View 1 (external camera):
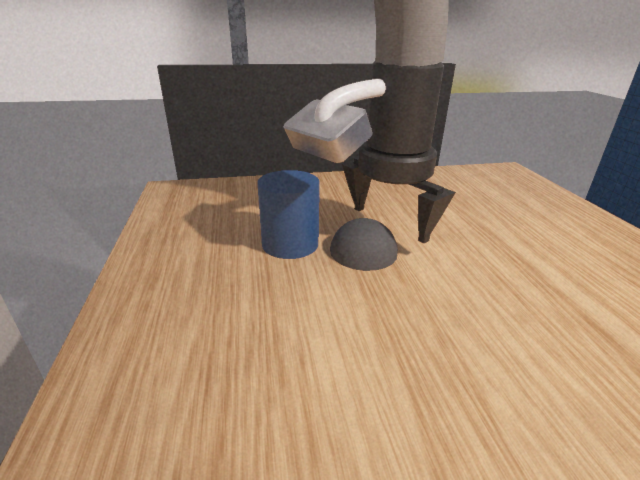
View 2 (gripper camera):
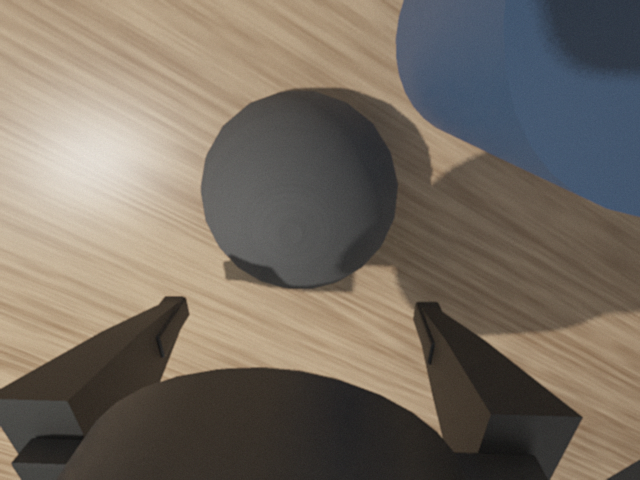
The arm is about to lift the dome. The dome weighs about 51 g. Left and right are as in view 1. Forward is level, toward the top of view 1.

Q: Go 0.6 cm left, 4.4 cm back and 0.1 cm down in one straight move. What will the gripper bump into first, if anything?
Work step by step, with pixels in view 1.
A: Path of the gripper's tip: [388, 224] to [389, 246]
Height above the table: 2.0 cm to 1.8 cm
After 2.5 cm, a finger hits the dome at [358, 222].
Answer: The dome
